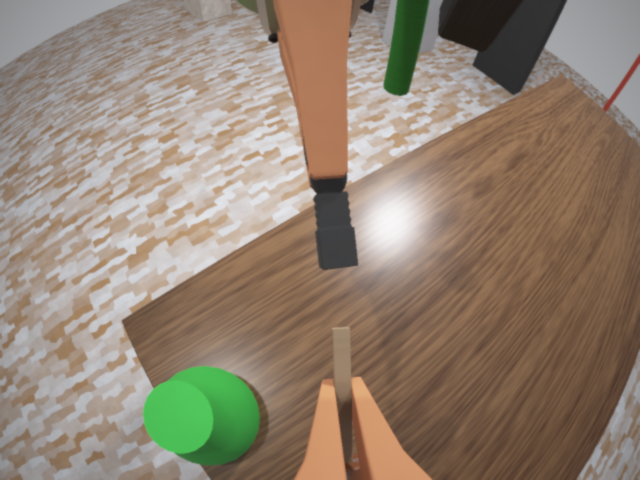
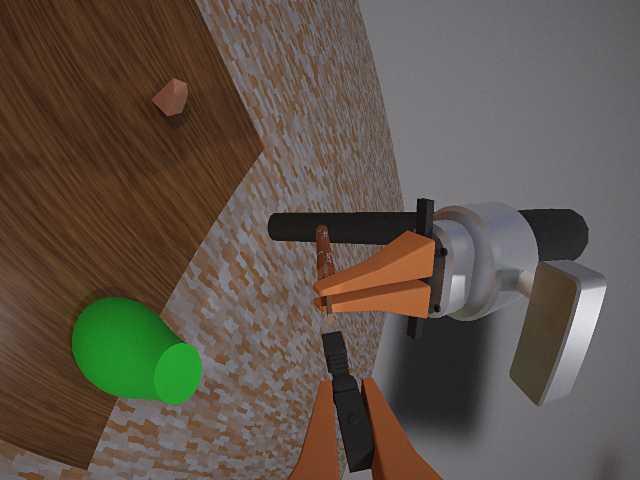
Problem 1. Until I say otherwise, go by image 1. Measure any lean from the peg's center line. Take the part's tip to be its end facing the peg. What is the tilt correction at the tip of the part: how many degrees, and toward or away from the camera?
6° toward the camera

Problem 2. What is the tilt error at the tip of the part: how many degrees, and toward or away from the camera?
6° away from the camera

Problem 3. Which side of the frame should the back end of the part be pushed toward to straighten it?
Right

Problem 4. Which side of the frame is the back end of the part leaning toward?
Left

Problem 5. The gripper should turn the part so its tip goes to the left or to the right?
So the tip goes to the left.
